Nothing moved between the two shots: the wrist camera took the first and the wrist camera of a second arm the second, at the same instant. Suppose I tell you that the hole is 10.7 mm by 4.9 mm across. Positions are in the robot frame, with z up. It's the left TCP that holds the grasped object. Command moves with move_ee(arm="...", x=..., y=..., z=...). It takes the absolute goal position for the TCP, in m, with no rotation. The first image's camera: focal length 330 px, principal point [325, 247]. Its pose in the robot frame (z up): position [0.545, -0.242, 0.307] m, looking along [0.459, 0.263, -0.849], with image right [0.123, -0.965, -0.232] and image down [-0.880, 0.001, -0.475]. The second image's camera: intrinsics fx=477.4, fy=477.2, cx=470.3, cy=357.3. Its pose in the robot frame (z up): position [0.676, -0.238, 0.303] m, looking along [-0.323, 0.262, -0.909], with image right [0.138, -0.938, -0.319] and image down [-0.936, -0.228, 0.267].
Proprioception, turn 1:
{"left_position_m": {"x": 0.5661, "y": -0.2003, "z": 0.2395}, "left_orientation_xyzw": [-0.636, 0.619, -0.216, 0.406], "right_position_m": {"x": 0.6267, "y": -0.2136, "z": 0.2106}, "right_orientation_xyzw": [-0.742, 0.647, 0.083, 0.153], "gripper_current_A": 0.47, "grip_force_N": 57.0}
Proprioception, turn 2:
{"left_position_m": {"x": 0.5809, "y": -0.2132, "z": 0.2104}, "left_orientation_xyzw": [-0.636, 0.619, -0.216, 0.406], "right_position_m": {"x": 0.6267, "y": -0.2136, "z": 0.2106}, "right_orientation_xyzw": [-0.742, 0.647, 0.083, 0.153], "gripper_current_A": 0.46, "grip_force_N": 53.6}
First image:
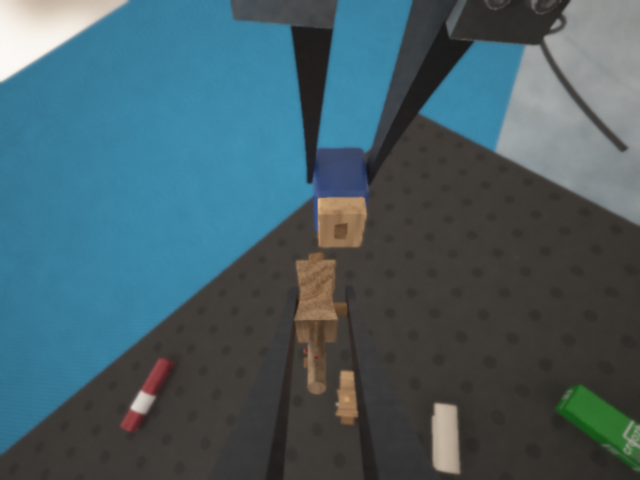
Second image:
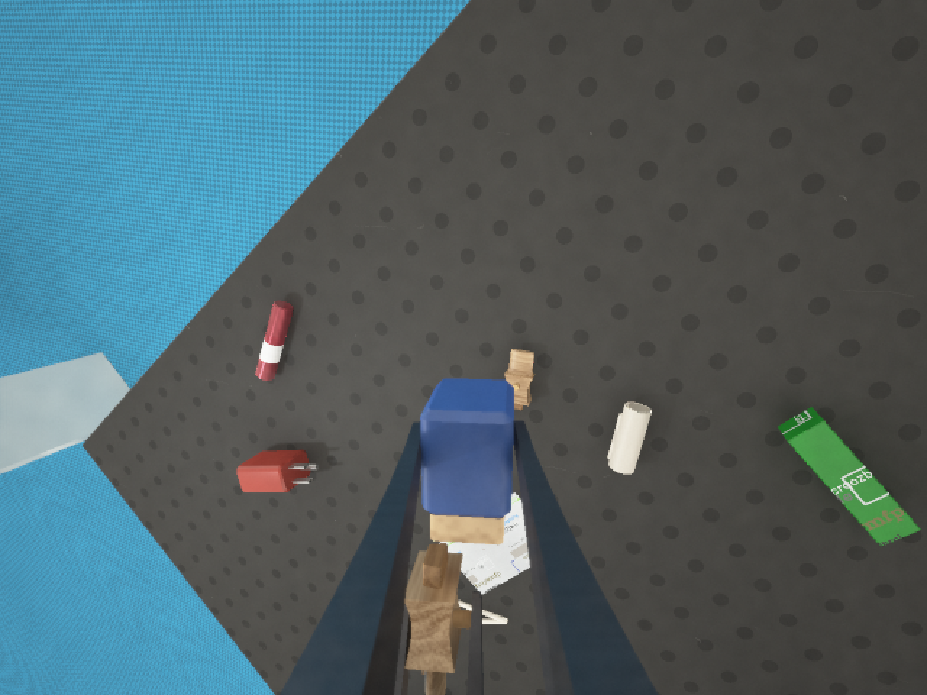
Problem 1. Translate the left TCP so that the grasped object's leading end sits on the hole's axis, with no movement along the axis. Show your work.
Now at {"x": 0.5809, "y": -0.2132, "z": 0.2104}
Move by {"x": 0.0012, "y": -0.0084, "z": -0.0021}
x: 0.5809 + 0.0012 = 0.5821
y: -0.2132 - 0.0084 = -0.2216
z: 0.2104 - 0.0021 = 0.2083
So: move_ee(arm="left", x=0.5821, y=-0.2216, z=0.2083)
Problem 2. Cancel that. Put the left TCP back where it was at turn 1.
move_ee(arm="left", x=0.5661, y=-0.2003, z=0.2395)
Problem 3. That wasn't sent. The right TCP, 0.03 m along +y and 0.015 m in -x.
move_ee(arm="right", x=0.6117, y=-0.1836, z=0.2106)
